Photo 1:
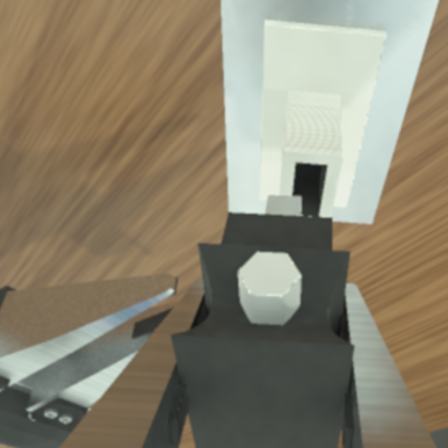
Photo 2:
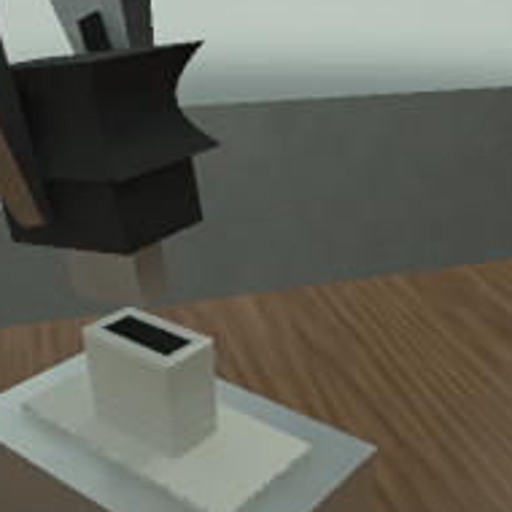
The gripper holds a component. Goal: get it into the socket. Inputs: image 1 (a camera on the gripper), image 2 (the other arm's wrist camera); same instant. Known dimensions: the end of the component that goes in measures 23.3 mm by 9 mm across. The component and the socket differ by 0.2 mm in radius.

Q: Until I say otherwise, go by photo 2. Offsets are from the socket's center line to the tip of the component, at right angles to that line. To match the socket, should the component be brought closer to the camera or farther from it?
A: Farther
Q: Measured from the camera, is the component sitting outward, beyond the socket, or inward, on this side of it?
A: Inward
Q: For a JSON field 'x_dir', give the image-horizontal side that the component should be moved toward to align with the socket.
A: right
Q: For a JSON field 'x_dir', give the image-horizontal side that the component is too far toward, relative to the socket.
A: left
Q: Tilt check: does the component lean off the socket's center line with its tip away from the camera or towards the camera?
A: towards
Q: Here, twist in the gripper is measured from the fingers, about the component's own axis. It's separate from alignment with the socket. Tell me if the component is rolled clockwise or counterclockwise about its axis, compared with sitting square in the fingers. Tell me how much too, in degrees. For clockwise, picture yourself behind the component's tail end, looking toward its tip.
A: 0 degrees
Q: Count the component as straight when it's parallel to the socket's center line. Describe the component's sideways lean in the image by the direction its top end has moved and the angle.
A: Left, 6°
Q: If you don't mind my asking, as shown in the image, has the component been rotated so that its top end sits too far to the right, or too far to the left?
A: Its top end sits 6° too far to the left.
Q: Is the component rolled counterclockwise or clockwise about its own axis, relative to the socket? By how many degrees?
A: counterclockwise, 3 degrees
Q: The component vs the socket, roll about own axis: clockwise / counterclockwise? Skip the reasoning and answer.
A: counterclockwise
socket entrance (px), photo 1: (307, 190)
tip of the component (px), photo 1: (284, 225)
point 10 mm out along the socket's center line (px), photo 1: (307, 217)
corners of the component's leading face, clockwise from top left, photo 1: (268, 194), (300, 196), (298, 253), (269, 252)
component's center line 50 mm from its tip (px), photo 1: (266, 402)
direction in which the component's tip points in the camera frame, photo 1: [0.04, -0.60, 0.80]
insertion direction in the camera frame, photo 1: [0.04, -0.71, 0.70]
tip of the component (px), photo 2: (122, 295)
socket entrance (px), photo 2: (146, 334)
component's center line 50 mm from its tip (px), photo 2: (68, 71)
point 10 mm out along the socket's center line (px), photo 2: (142, 299)
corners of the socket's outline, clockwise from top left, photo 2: (101, 328), (128, 314), (193, 341), (166, 356)
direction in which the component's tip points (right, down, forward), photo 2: [0.12, 0.89, 0.44]
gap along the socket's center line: 13 mm
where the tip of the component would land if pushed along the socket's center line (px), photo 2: (128, 344)
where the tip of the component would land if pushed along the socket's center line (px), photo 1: (287, 189)
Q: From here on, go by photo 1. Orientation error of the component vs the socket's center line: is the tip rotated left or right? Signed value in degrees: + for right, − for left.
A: +1
